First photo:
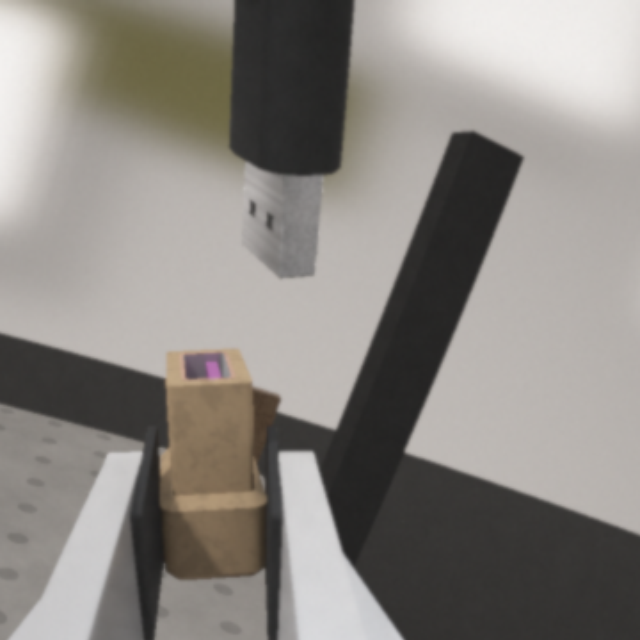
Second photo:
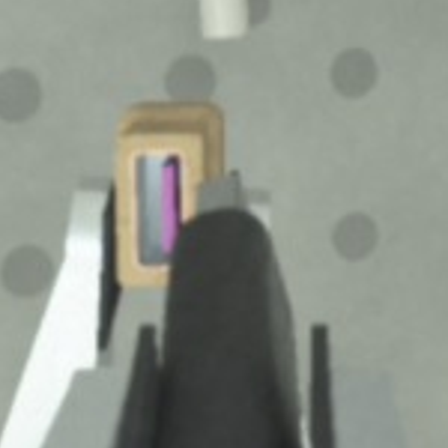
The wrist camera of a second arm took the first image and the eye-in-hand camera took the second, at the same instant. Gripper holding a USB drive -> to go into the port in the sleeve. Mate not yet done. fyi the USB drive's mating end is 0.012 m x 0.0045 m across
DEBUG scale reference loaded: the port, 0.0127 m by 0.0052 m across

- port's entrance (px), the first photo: [205, 365]
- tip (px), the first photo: [276, 260]
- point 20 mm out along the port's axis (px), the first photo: [200, 196]
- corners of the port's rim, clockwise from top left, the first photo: [182, 354], [223, 352], [232, 378], [185, 380]
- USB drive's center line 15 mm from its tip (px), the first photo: [284, 134]
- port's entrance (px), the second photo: [159, 210]
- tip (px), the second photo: [232, 229]
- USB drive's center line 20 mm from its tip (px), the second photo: [232, 325]
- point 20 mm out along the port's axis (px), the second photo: [139, 247]
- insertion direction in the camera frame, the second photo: [-0.01, -0.42, 0.91]
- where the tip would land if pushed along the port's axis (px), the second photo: [237, 208]
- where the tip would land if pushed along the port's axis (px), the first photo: [277, 362]

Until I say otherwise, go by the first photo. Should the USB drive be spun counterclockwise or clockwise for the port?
Clockwise

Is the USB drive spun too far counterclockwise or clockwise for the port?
Counterclockwise

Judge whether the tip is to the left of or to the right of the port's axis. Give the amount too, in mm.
8.5 mm right

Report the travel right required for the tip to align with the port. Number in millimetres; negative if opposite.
-8.5

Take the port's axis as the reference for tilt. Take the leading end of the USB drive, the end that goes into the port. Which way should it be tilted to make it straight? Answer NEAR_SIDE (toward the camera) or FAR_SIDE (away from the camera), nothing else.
NEAR_SIDE

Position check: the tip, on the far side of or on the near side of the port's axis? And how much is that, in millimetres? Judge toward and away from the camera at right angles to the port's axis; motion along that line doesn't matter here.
0.9 mm to the far side

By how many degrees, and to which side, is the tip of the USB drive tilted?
3° to the left

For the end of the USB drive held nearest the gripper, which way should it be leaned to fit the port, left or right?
left
